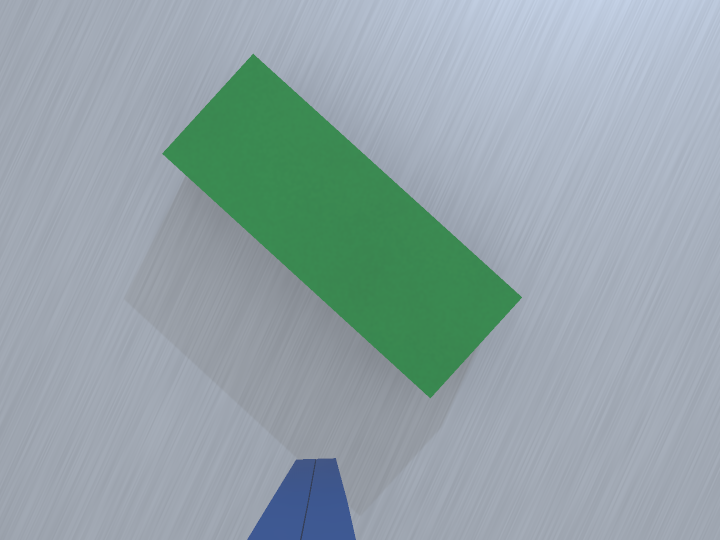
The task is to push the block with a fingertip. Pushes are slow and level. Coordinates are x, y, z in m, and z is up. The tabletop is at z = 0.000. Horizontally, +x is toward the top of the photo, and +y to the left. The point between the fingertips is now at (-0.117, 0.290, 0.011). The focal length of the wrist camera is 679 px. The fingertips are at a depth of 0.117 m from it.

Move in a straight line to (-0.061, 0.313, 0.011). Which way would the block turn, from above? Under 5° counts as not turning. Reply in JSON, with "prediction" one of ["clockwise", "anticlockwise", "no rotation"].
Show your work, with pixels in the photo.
The push goes from (318, 480) to (186, 156).
In the photo, it goes mostly up.
The center of mass is at (343, 228).
The push's line passes left of the center of mass.
Pushing up, left of the center of mass, turns it clockwise.
Answer: {"prediction": "clockwise"}

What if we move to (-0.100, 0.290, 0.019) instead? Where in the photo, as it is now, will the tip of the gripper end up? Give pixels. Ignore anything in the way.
(314, 388)

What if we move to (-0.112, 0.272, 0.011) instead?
(419, 451)
